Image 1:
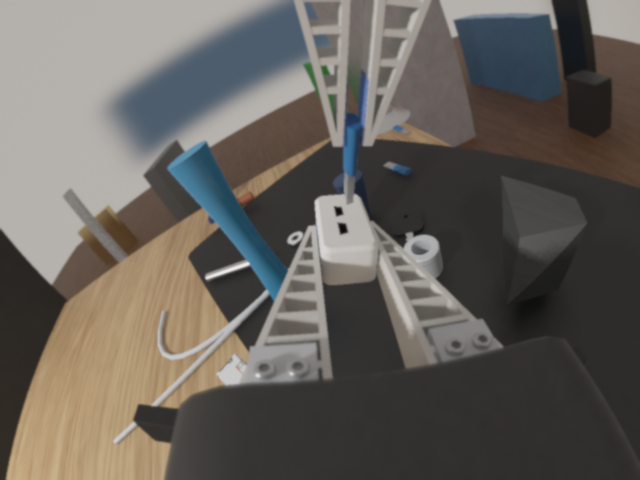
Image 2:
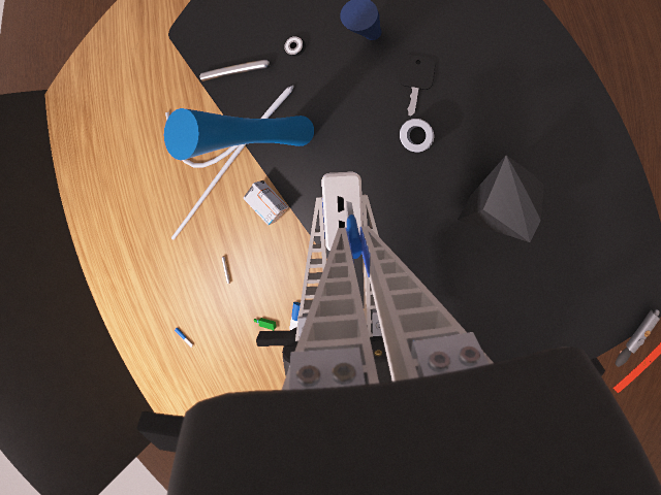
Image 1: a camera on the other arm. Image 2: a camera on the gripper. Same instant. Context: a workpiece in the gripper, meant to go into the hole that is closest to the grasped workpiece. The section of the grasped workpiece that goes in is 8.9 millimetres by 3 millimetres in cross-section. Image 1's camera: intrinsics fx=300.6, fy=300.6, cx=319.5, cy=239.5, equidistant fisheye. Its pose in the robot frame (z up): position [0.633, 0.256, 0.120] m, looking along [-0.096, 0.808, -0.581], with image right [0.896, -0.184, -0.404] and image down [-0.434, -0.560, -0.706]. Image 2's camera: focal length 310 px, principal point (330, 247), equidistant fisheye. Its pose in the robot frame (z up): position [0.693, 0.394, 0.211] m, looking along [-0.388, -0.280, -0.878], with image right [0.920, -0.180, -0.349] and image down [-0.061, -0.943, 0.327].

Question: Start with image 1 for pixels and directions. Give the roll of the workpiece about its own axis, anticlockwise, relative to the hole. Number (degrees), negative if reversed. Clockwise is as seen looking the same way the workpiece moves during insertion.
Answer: 0

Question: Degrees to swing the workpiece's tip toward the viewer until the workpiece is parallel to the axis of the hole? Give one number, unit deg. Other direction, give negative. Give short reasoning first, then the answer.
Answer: If it were straight, the workpiece would be seen about 63° from end-on
It's seen about 44° from end-on
Its rear end leans 63 - 44 = 19° toward the viewer, so its tip points away from the viewer
Final answer: 19

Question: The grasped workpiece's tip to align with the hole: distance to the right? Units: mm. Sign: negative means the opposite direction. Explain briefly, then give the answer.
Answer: Tip at (348, 197), hole at (338, 211)
Gap along the axis ≈ 6.9 mm
Pushed straight in, it lands at (348, 211)
Its miss has a component of 9.9 px to the right
Scale that way ≈ 2.28 px/mm
Offset = 9.9 / 2.28 = 4.3 mm
Final answer: -4.3

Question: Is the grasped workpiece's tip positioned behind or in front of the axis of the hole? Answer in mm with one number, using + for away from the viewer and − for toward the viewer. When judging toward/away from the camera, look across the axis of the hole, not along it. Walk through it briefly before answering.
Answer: Tip at (348, 197), hole at (338, 211)
Gap along the axis ≈ 6.9 mm
Pushed straight in, it lands at (348, 211)
Its miss has a component of 0.8 px toward the viewer
Scale that way ≈ 1.14 px/mm
Offset = 0.8 / 1.14 = 0.7 mm
Final answer: -0.7

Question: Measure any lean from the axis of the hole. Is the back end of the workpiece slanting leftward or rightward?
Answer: It slants rightward.

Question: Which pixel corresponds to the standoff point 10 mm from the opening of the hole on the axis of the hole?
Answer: (338, 190)

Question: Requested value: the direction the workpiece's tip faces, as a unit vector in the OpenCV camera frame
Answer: [0.03, 0.59, 0.81]

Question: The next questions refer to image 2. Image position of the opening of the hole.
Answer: (340, 204)

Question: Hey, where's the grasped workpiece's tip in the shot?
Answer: (349, 207)

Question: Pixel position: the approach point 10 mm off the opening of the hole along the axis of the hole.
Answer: (341, 206)

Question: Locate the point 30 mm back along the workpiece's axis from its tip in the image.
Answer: (353, 238)

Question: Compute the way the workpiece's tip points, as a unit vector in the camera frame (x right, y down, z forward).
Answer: [-0.02, -0.58, 0.82]

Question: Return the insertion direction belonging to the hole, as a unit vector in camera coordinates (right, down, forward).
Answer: [-0.01, -0.28, 0.96]

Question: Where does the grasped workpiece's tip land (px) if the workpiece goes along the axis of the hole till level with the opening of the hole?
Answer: (348, 205)
